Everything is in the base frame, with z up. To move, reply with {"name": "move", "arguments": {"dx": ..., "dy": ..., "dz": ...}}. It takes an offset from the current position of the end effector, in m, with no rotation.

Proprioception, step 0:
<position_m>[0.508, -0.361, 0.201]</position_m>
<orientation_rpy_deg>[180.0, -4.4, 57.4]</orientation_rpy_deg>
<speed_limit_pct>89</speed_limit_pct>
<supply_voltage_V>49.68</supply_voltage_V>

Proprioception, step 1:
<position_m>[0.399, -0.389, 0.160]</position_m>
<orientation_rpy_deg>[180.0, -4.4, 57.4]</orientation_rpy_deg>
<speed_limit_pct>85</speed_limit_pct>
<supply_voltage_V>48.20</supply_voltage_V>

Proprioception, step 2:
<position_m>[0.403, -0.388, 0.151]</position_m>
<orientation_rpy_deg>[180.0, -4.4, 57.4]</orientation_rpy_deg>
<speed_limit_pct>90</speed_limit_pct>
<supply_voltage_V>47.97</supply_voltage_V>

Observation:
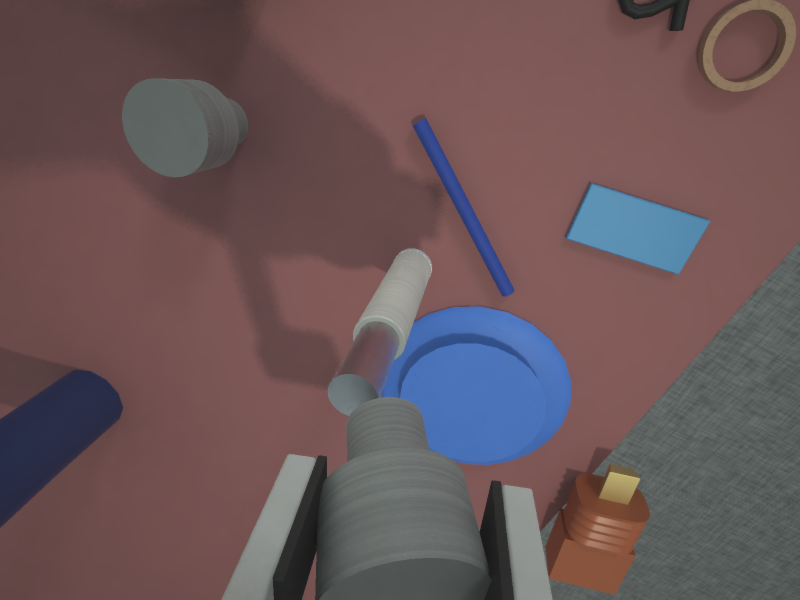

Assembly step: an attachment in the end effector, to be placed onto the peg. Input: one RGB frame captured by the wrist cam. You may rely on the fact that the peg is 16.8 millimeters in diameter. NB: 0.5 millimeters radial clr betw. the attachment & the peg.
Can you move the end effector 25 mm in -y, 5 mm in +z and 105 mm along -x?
{"name": "move", "arguments": {"dx": -0.105, "dy": -0.025, "dz": 0.005}}

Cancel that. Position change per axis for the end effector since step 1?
[0.004, 0.001, -0.009]

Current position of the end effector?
[0.403, -0.388, 0.151]
